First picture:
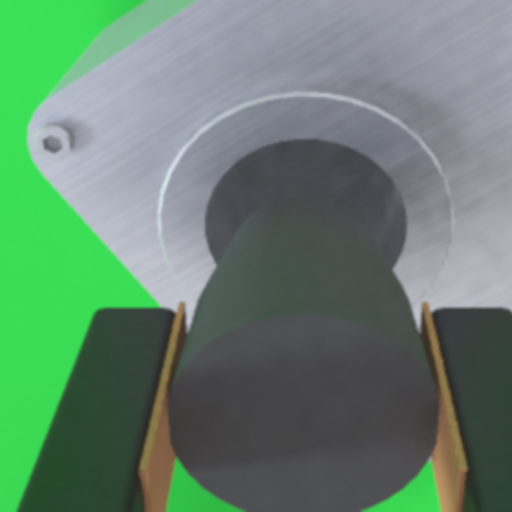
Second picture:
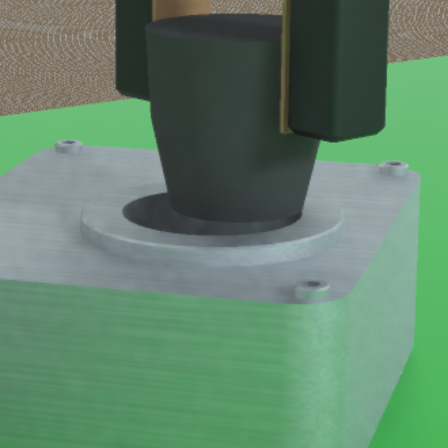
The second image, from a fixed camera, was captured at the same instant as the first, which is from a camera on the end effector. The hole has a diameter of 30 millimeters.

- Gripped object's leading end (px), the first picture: (303, 260)
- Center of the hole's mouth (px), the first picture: (305, 229)
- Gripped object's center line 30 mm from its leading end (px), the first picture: (303, 423)
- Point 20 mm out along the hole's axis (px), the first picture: (305, 322)
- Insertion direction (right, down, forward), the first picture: [0.01, -0.37, 0.93]
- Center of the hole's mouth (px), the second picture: (212, 211)
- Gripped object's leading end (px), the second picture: (236, 205)
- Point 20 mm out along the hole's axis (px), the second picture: (213, 93)
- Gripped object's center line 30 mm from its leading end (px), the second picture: (239, 28)
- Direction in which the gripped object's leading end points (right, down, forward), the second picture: [0.00, 0.97, 0.24]
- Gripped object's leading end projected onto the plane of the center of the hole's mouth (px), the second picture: (236, 206)
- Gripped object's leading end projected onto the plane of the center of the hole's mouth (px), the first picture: (303, 259)
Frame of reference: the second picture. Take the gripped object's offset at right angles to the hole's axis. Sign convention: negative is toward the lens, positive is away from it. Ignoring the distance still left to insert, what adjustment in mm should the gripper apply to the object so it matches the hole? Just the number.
-3
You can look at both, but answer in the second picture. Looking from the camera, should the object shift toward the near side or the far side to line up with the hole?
Near side
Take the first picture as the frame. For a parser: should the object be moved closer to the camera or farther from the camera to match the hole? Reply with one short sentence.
It should be moved closer to the camera.
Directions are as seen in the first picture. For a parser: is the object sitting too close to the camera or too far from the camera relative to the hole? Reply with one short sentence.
It is too far from the camera.
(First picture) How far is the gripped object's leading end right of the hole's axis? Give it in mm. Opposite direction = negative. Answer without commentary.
0
